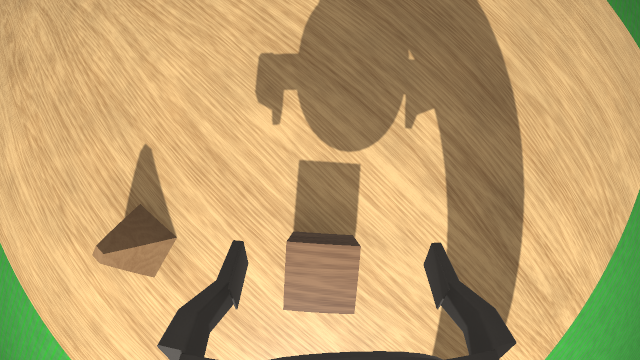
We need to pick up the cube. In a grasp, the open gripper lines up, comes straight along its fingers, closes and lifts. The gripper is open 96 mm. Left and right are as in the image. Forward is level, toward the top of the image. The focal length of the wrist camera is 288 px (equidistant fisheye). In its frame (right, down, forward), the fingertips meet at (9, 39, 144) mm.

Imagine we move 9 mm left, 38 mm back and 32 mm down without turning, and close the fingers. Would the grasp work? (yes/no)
yes

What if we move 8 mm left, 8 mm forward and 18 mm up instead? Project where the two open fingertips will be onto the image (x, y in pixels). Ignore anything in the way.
(220, 243) and (426, 246)

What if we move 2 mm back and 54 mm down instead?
(265, 239) and (400, 241)

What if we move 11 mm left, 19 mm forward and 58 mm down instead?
(251, 209) and (384, 212)

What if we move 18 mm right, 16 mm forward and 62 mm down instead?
(291, 214) and (420, 215)

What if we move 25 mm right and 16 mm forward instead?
(292, 223) and (467, 223)

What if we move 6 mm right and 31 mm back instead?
(260, 307) and (433, 306)

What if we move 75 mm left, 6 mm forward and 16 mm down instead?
(143, 229) and (288, 239)
